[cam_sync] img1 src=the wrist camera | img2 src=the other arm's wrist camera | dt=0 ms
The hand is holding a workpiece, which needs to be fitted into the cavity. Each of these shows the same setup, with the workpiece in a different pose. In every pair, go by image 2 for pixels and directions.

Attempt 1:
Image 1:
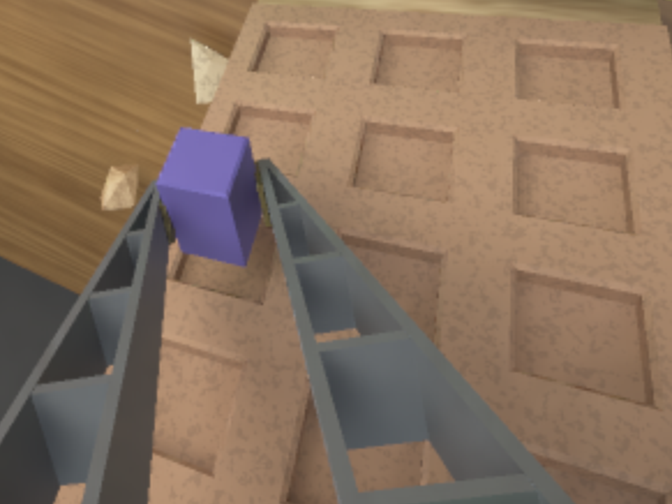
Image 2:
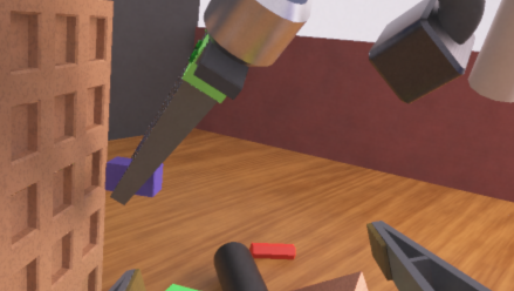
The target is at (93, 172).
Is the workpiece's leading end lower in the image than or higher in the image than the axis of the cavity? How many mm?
1.3 mm higher

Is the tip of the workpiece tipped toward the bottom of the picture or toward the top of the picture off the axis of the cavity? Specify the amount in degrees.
0°

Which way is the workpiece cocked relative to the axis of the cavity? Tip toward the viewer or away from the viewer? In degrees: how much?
0°

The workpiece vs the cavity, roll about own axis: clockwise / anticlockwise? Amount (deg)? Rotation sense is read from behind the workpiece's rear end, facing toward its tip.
0°

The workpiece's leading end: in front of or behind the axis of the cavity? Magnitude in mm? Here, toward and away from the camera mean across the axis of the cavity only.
1.4 mm in front

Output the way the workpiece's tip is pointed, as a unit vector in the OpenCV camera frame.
[-0.97, -0.13, 0.22]

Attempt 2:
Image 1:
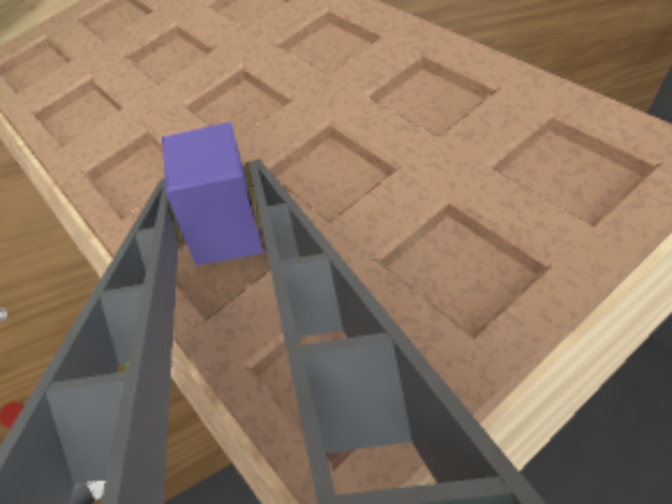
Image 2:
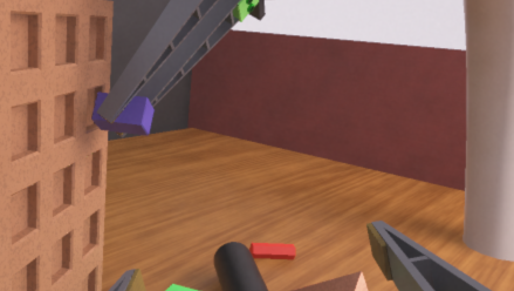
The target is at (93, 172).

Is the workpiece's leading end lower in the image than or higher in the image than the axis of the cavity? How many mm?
31.9 mm higher

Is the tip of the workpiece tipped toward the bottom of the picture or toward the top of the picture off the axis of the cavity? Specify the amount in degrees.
0°

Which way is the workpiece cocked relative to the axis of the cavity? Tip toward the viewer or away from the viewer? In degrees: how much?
1° toward

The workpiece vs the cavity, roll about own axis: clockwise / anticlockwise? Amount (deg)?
31° clockwise

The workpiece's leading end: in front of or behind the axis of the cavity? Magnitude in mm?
12.0 mm in front

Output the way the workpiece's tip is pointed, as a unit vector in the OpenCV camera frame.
[-0.97, -0.13, 0.21]

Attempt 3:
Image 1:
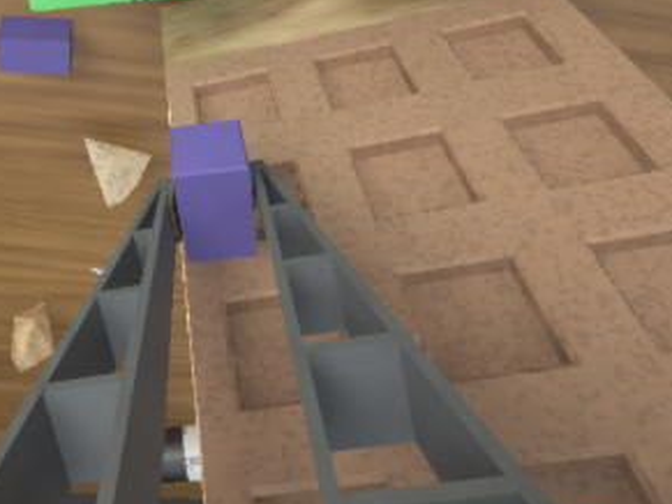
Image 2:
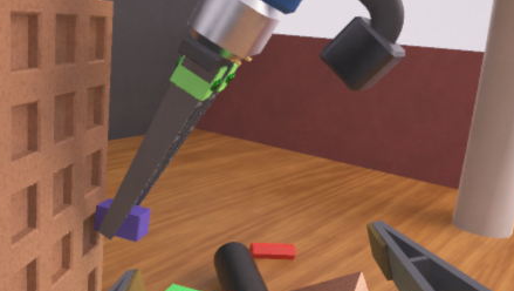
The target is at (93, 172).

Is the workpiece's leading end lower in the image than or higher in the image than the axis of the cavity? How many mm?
21.1 mm lower

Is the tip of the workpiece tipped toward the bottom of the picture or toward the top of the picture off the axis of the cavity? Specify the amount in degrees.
5° up

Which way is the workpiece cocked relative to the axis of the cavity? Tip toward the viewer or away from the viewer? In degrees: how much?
4° away

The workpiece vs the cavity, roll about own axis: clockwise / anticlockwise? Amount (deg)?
1° clockwise

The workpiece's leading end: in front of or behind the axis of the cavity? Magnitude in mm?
17.6 mm behind

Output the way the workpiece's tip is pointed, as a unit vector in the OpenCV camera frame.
[-0.93, -0.21, 0.30]

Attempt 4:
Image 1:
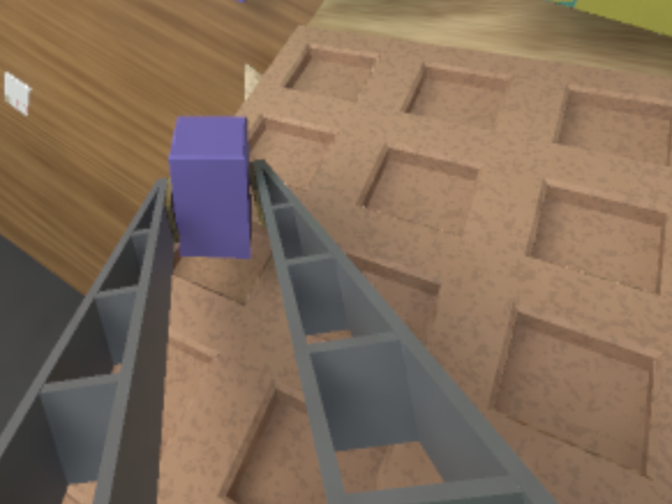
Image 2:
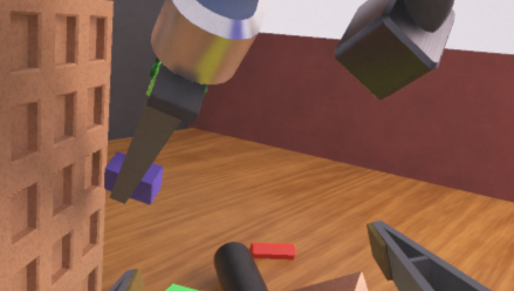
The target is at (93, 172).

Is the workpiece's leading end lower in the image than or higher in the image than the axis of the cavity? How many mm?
2.7 mm higher

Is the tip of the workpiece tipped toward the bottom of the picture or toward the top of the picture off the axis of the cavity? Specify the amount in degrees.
10° up

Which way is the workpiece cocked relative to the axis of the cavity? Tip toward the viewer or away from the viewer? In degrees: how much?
2° toward

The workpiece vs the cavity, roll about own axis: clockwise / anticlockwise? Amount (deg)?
25° anticlockwise

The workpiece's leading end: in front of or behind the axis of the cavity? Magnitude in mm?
3.4 mm in front

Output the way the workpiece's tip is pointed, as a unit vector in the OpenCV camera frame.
[-0.93, -0.31, 0.19]

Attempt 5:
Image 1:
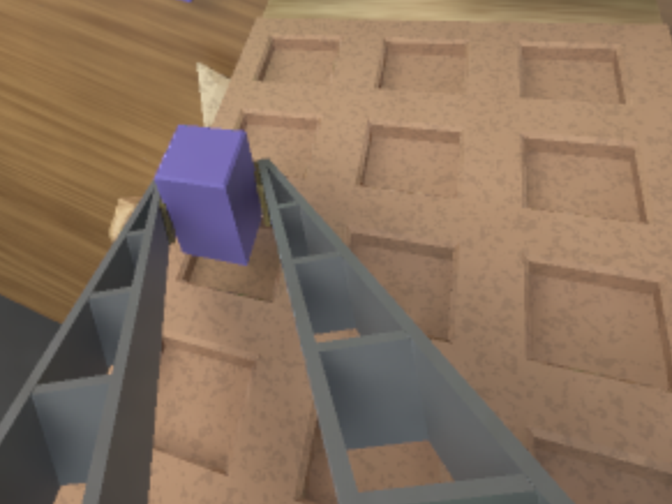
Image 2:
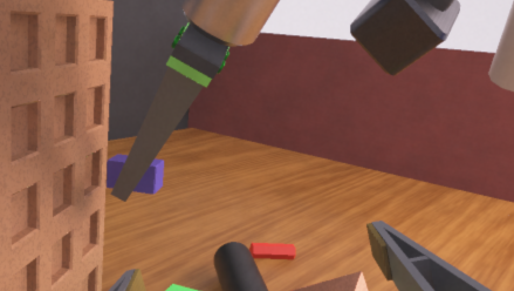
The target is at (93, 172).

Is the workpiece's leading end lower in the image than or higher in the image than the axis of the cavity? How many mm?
2.7 mm higher

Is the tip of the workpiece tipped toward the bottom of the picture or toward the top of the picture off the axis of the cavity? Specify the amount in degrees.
0°

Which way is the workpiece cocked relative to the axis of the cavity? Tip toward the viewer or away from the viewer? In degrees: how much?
0°

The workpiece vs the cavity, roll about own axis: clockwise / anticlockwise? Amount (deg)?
0°

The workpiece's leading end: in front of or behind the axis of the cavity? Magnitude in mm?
0.4 mm in front

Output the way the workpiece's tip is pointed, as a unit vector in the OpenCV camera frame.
[-0.97, -0.13, 0.23]

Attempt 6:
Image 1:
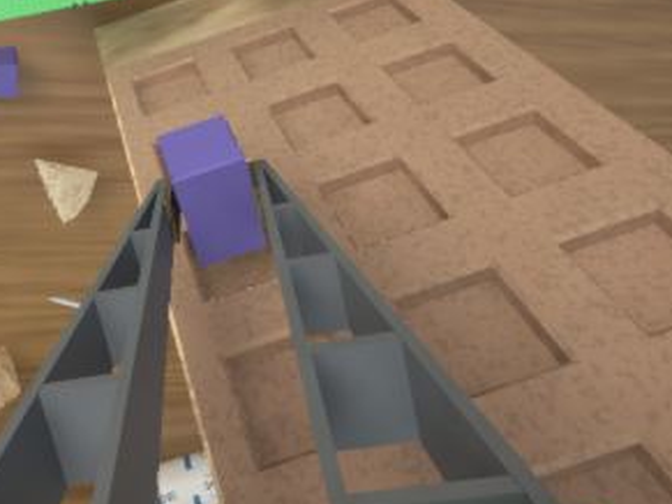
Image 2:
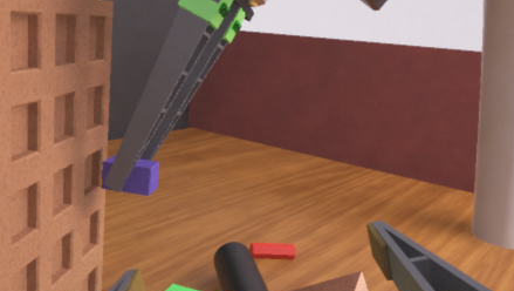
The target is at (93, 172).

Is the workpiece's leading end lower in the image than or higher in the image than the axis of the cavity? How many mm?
1.7 mm higher

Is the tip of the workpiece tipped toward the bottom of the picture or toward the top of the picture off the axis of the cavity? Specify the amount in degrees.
0°

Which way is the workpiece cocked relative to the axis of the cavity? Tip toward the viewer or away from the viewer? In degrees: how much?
0°

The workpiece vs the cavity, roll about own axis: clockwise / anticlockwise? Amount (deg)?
0°

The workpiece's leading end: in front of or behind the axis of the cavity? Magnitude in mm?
1.5 mm behind

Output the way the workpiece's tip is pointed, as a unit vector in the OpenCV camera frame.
[-0.96, -0.14, 0.23]
